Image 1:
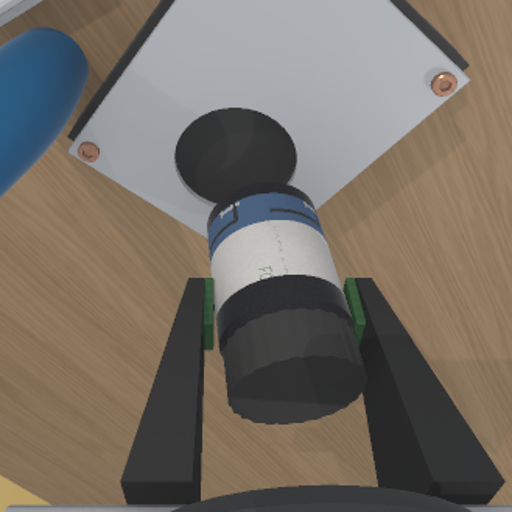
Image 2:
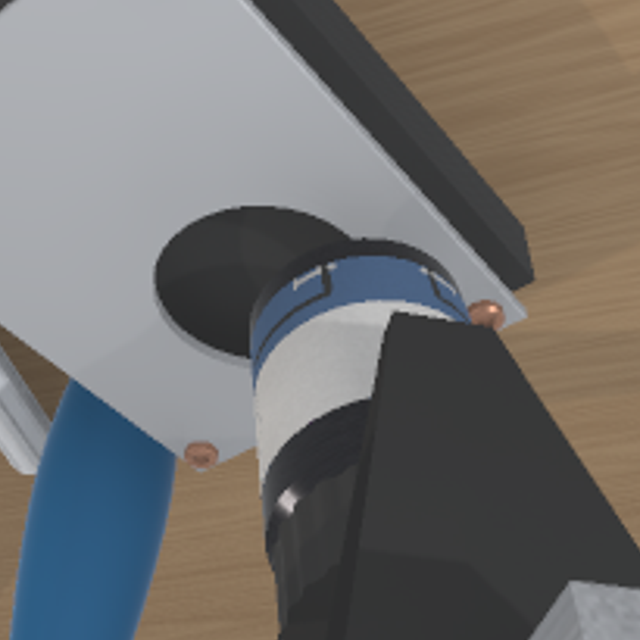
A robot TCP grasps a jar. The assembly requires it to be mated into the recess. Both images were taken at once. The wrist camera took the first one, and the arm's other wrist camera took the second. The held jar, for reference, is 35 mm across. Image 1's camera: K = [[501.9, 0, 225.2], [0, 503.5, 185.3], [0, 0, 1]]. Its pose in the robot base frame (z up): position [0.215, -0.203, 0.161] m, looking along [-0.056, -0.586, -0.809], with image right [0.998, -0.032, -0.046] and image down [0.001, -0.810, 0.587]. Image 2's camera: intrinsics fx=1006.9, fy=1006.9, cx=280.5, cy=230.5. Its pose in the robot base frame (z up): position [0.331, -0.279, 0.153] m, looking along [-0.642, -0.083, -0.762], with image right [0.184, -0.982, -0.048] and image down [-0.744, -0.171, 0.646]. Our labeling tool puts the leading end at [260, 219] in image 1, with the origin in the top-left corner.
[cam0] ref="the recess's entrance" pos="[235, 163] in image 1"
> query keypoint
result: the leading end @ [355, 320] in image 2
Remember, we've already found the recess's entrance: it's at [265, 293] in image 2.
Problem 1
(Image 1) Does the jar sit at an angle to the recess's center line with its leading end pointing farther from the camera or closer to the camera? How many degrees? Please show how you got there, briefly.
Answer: Leading end at [260, 219]
50 mm back along its center line: [291, 362]
If it were straight, that would be at [262, 352]
The difference has a component of 11.7 px farther from the camera
At about 2.51 px/mm, that's 11.7 / 2.51 = 4.7 mm
Its tail end leans asin(4.7 / 50) = 5° that way, so its leading end points closer to the camera
=> closer, 5°
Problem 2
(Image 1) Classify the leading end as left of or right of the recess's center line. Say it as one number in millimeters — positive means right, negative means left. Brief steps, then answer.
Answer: Leading end at [260, 219], recess at [235, 163]
Gap along the axis ≈ 11.2 mm
Pushed straight in, it lands at [260, 198]
Its miss has a component of 25.6 px right
Scale that way ≈ 3.02 px/mm
Offset = 25.6 / 3.02 = 8.5 mm
=> 8.5
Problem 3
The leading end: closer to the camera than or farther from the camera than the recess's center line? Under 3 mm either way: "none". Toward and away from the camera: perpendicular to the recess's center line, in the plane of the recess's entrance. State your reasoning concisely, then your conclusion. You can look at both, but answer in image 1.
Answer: Image 1: leading end at [260, 219], recess at [235, 163]
Image 2: leading end at [355, 320], recess at [265, 293]
Let g be the gap along the axis, d the offset away from image 1's camera, and s the offset to the right in image 1
s ≈ 8.5 mm
In image 1 it looks 17.6 mm out along the axis: 0.55 g + 0.83 d - 0.04 s = 17.6
In image 2 it looks 15.1 mm across the axis (right is positive): 0.99 d + 0.13 s = 15.1
Solving: g = 11.3 mm, d = 14.1 mm
=> farther
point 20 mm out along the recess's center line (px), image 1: [233, 200]
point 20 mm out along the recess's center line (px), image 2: [257, 380]
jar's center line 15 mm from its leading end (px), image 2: [369, 382]
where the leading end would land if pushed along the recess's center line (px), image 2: [355, 273]
